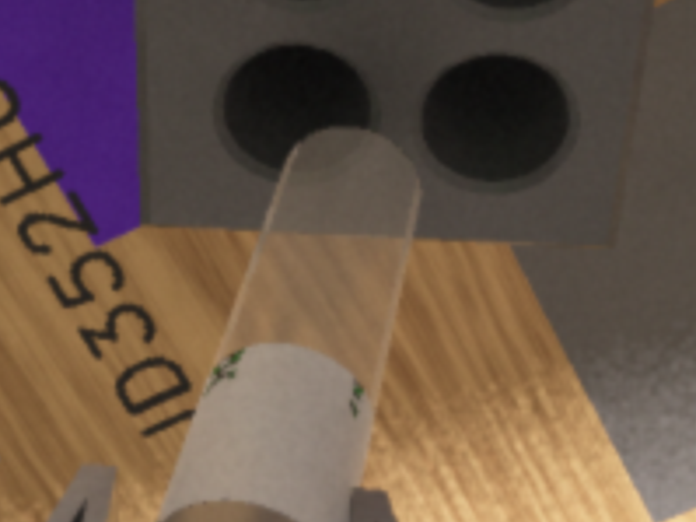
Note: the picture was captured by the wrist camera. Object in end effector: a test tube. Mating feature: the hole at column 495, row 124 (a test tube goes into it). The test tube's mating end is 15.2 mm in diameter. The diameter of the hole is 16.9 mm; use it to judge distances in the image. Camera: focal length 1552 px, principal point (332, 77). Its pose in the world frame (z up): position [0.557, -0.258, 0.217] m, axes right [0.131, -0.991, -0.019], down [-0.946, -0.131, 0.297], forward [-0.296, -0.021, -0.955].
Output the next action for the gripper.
Swing the test tube's back end 8 degrees to the right, pivoting on its leading end. Shift the test tube 16.1 mm to the right and 1.1 mm toward the viewer. Then slide it straight in.

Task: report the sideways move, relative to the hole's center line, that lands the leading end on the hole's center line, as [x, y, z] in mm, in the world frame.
[4.1, -15.6, 0.6]

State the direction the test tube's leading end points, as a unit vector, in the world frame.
[0.22, -0.12, -0.97]

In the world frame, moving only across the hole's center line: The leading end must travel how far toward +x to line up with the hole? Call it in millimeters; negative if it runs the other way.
4.1

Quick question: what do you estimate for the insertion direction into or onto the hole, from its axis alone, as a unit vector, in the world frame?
[0.21, 0.02, -0.98]

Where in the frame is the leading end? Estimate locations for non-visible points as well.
(352, 182)

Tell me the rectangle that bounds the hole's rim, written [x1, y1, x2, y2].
[421, 59, 570, 186]

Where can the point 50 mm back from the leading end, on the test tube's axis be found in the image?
(258, 514)

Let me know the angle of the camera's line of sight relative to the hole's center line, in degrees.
32 degrees

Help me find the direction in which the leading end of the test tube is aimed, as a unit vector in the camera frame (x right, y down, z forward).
[0.16, -0.48, 0.86]

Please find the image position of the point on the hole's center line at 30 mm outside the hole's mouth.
(515, 287)

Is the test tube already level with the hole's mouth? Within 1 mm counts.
No

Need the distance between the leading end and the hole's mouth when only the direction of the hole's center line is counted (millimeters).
9.0 mm

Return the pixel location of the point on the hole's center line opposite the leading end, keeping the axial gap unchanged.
(500, 168)

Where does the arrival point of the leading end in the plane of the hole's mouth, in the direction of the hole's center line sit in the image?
(353, 138)
